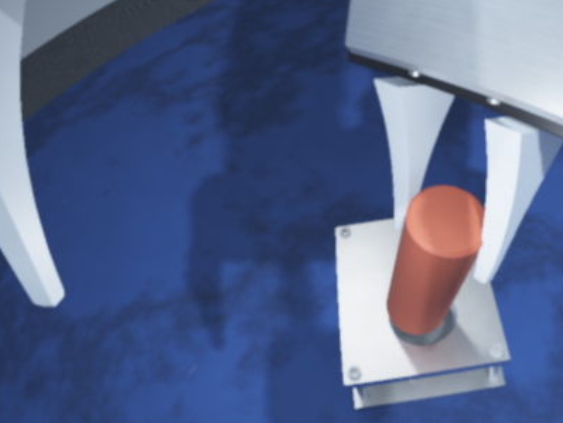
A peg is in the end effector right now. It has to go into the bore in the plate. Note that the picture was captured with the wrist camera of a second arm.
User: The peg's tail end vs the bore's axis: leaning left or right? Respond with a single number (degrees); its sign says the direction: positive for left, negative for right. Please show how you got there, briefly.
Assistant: Lower end at (416, 306)
50 mm back along its center line: (432, 260)
If it were straight, that would be at (407, 241)
The difference has a component of 22.5 px right
At about 2.38 px/mm, that's 22.5 / 2.38 = 9.5 mm
Its tail end leans asin(9.5 / 50) = 11° that way, so its lower end points left
=> -11

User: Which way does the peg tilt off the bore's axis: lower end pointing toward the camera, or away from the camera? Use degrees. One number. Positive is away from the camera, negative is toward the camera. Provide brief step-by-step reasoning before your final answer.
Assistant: Lower end at (416, 306)
50 mm back along its center line: (432, 260)
If it were straight, that would be at (407, 241)
The difference has a component of 19.1 px toward the camera
At about 1.82 px/mm, that's 19.1 / 1.82 = 10.5 mm
Its tail end leans asin(10.5 / 50) = 12° that way, so its lower end points away from the camera
=> 12

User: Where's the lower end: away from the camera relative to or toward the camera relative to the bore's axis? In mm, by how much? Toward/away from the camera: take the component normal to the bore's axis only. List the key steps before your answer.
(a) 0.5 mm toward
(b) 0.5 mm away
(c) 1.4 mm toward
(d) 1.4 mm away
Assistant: Lower end at (416, 306), bore at (422, 315)
Gap along the axis ≈ 6.7 mm
Pushed straight in, it lands at (417, 313)
Its miss has a component of 2.3 px away from the camera
Scale that way ≈ 1.63 px/mm
Offset = 2.3 / 1.63 = 1.4 mm
=> d
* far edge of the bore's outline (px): (419, 290)
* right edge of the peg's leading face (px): (443, 305)
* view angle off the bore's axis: 33 degrees
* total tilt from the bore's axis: 16 degrees
